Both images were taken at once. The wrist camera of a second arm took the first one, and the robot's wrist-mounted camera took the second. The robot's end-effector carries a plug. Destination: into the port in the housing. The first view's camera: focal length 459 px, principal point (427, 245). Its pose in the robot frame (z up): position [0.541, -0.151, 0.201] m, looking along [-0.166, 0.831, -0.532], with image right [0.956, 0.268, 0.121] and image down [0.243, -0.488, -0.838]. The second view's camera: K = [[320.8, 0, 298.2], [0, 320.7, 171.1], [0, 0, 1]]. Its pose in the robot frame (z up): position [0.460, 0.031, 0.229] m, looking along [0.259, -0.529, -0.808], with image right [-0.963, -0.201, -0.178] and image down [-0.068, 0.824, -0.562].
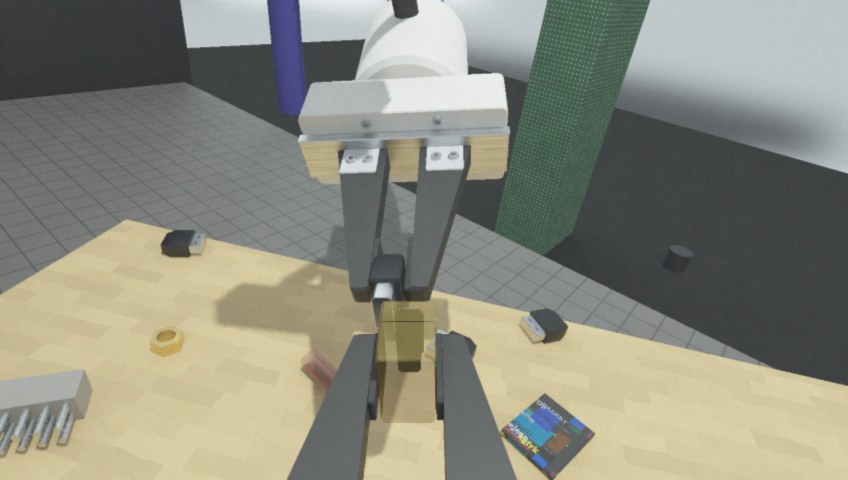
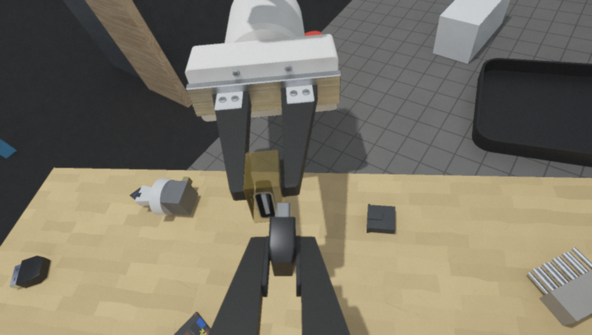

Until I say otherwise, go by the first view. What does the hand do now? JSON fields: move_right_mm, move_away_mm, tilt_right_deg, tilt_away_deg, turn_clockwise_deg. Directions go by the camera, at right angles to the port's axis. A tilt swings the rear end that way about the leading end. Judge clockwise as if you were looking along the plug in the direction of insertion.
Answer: {"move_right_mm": 9.1, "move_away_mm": -0.3, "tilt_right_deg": -4, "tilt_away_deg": -3, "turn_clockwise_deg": -4}
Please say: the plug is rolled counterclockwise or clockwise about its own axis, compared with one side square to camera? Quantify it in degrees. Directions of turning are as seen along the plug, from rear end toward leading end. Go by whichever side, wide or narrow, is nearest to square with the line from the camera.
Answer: 14.8° clockwise
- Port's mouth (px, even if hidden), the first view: (409, 333)
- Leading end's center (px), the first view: (384, 320)
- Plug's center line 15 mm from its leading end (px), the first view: (389, 293)
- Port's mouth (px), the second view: (265, 206)
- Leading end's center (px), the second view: (283, 213)
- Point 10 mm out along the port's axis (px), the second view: (265, 223)
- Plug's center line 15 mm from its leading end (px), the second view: (283, 241)
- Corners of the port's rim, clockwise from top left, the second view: (254, 194), (270, 192), (275, 216), (261, 218)
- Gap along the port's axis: 5.5 mm
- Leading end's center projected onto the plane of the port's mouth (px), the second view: (283, 203)
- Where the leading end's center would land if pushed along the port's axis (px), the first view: (383, 332)
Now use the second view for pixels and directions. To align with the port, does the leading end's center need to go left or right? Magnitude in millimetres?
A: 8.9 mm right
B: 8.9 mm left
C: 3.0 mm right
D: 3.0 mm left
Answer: B
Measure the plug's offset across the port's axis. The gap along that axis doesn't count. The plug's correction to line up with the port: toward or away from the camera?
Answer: Away
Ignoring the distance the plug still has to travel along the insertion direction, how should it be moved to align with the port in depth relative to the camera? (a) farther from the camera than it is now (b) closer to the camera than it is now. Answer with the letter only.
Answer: a
